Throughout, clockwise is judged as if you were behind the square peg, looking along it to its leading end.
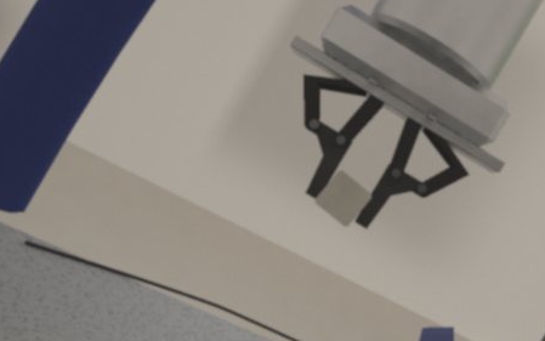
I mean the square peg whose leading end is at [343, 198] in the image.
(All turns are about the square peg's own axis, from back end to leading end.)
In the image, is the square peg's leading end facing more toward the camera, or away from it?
toward
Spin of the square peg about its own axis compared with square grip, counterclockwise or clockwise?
counterclockwise
